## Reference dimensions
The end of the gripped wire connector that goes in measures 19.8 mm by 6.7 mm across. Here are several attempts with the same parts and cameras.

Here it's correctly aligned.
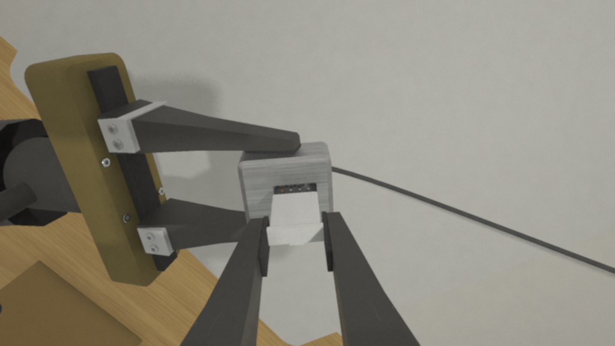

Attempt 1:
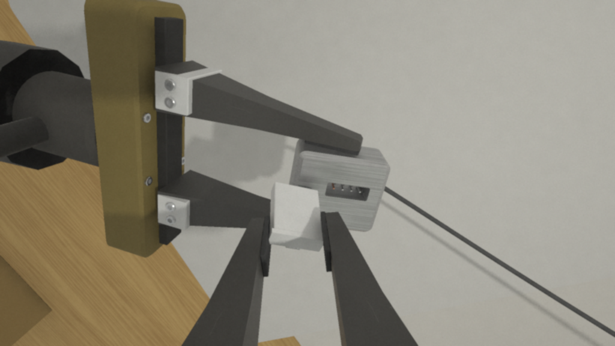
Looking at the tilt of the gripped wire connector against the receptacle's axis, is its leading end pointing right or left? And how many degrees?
3° right

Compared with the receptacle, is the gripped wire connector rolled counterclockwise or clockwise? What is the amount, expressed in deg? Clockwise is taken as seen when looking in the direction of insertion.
8° clockwise

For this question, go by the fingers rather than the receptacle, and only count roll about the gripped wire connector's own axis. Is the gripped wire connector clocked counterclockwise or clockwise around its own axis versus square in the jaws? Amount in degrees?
22° clockwise
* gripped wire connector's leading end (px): x=294, y=190
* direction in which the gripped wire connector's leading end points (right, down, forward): [-0.05, -0.68, 0.73]

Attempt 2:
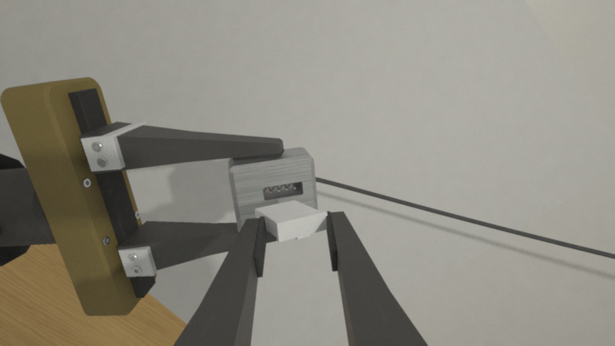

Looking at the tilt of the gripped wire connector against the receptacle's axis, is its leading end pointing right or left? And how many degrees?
17° left

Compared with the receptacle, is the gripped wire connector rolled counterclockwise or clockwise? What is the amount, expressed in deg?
3° clockwise

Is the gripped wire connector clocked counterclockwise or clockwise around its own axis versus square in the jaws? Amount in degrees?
1° counterclockwise
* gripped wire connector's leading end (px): x=276, y=211
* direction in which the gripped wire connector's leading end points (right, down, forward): [-0.46, -0.12, 0.88]

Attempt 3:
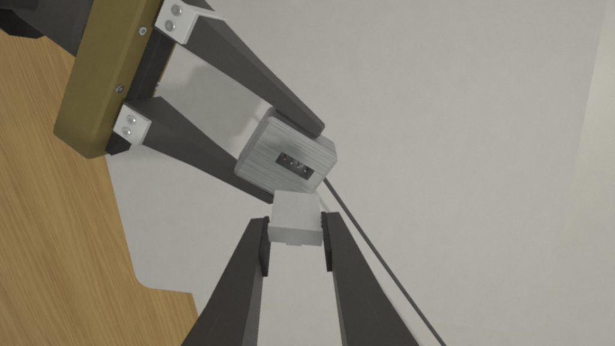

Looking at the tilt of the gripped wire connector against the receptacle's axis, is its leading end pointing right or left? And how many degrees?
0°

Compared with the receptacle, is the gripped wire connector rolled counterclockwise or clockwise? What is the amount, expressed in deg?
26° counterclockwise

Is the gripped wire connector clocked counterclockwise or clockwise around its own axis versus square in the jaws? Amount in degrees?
11° clockwise
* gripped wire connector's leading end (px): x=296, y=198
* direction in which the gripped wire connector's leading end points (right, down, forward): [-0.01, -0.46, 0.89]

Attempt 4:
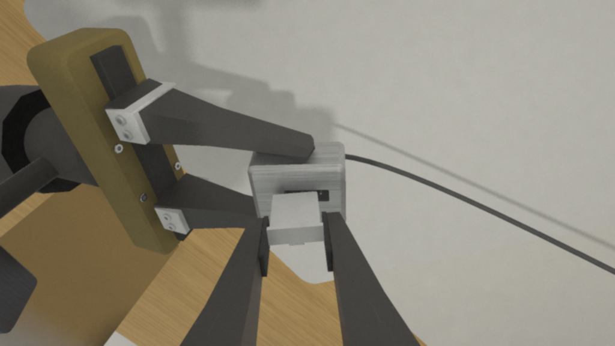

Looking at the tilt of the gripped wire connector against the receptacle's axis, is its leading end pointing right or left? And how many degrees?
4° left

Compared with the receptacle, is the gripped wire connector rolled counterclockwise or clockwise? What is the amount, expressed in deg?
0°

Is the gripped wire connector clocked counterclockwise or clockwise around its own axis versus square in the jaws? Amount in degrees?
0°
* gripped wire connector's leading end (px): x=295, y=199
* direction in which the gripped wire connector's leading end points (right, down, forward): [-0.03, -0.44, 0.90]

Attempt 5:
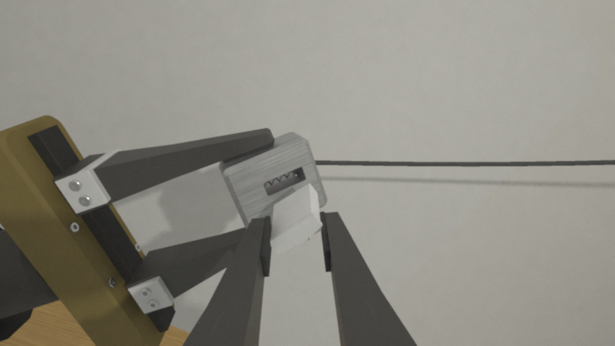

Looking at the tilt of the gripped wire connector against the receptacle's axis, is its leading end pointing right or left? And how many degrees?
17° right

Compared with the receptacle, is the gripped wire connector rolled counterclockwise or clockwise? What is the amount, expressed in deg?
17° counterclockwise

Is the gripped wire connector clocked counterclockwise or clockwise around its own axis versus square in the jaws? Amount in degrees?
30° counterclockwise
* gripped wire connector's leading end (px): x=295, y=199
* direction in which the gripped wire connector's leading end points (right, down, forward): [-0.03, -0.44, 0.90]

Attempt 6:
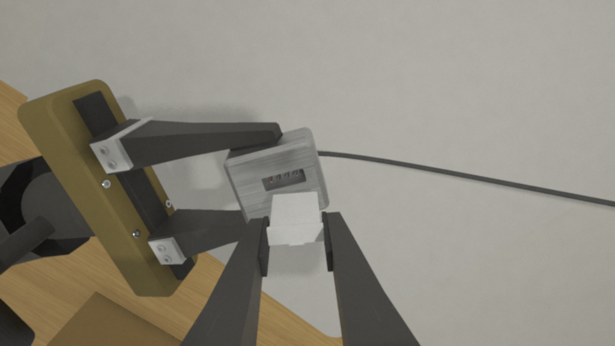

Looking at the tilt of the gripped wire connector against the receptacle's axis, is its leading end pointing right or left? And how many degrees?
0°

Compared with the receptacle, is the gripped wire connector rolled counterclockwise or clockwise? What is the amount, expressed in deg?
11° clockwise

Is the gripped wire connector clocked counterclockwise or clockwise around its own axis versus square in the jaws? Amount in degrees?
0°
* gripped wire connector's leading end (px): x=295, y=199
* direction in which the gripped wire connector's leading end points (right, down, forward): [-0.03, -0.44, 0.90]

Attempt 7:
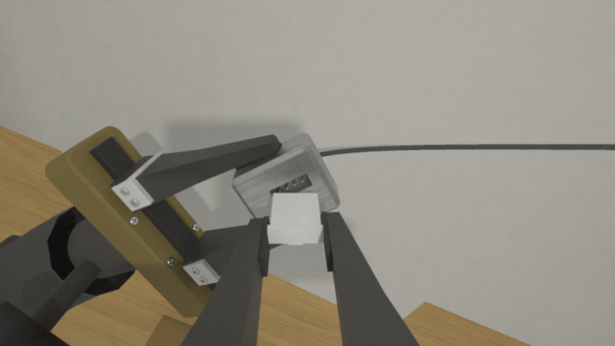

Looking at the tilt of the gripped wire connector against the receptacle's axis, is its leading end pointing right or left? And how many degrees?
0°

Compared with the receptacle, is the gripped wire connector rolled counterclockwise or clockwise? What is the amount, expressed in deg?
28° clockwise

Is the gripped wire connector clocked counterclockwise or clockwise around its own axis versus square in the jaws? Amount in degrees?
5° clockwise
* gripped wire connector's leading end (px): x=295, y=199
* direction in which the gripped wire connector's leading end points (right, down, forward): [-0.03, -0.44, 0.90]
